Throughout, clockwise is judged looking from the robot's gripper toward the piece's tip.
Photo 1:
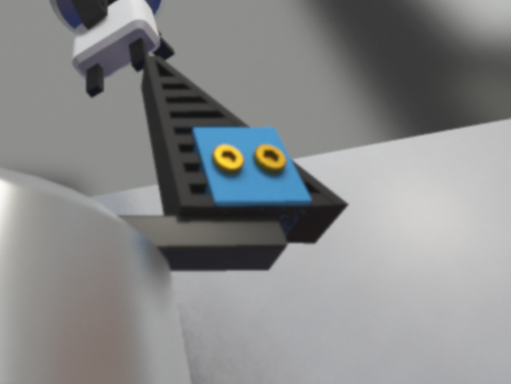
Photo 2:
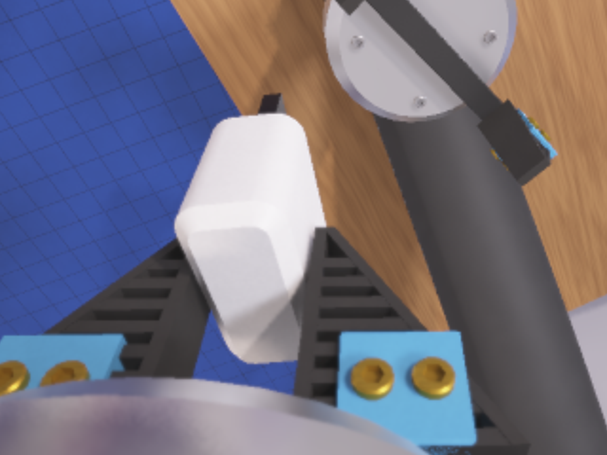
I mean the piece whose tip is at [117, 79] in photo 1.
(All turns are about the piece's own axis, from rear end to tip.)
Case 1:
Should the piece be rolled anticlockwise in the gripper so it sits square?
No

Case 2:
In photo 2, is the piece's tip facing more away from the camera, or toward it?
Away

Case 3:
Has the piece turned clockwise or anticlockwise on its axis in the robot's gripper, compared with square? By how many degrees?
Anticlockwise, 6°

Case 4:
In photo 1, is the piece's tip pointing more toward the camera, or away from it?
Toward
